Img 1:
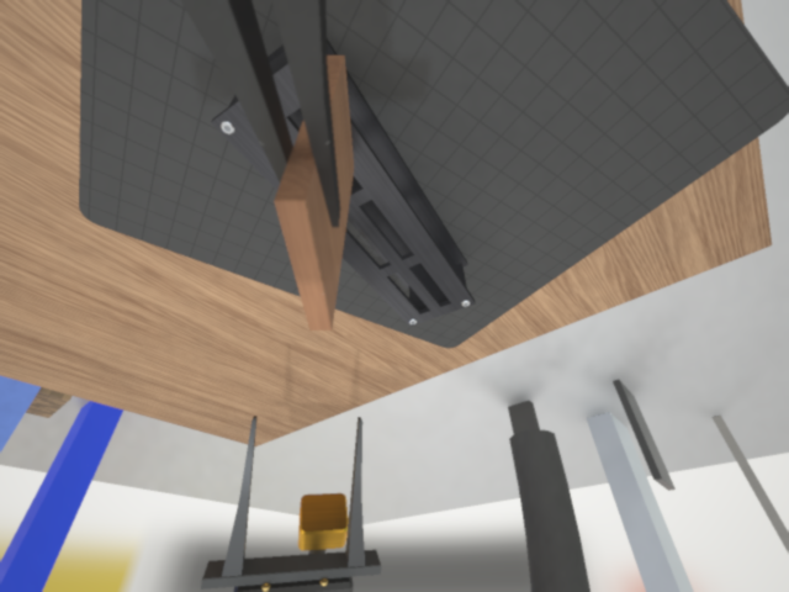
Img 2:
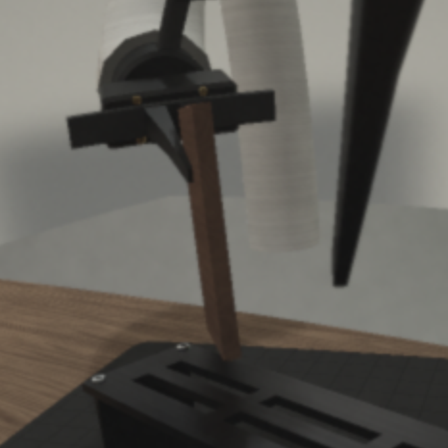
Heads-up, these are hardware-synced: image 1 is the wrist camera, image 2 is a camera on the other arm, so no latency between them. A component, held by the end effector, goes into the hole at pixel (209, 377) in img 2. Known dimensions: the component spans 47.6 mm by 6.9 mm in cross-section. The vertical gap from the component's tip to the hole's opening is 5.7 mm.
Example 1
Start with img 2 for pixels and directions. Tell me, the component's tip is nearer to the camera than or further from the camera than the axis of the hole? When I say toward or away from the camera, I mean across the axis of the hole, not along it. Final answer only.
Further
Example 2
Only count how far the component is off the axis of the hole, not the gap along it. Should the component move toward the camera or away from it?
toward
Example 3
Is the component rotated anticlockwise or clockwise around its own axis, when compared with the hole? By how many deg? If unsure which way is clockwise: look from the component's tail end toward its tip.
30° clockwise
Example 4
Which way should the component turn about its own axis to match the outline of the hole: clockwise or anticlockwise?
Anticlockwise
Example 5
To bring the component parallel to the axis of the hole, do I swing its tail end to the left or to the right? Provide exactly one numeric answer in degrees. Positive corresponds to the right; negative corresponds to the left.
1
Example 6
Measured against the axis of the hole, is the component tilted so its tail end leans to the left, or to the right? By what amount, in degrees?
1° left
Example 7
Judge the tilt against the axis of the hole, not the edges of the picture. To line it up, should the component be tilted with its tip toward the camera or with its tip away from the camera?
Tilt it 2° with its tip away from the camera.
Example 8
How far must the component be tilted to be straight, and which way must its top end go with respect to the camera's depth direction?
2 degrees, top end toward the camera
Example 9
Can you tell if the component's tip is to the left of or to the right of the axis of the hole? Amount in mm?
7 mm right
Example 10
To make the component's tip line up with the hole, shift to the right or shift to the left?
Left
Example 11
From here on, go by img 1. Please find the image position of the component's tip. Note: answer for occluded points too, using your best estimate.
(341, 117)
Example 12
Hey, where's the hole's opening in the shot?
(327, 155)
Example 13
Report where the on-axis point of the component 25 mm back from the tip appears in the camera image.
(336, 144)
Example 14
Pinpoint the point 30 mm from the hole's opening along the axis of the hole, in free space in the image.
(321, 192)
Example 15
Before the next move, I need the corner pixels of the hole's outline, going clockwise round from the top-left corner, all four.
(286, 117), (301, 107), (363, 188), (349, 195)
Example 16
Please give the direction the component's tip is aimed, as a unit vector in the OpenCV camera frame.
[0.01, -0.75, 0.67]
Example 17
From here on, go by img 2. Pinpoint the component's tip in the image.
(223, 342)
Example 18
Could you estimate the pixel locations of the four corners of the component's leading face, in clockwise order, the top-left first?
(206, 329), (222, 326), (241, 358), (224, 361)
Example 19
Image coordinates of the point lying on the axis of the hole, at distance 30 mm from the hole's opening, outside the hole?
(201, 304)
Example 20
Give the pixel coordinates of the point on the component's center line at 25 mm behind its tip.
(215, 285)
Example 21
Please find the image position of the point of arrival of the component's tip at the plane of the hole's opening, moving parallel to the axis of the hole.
(224, 355)
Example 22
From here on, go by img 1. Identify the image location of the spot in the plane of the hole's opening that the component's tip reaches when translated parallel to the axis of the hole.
(342, 111)
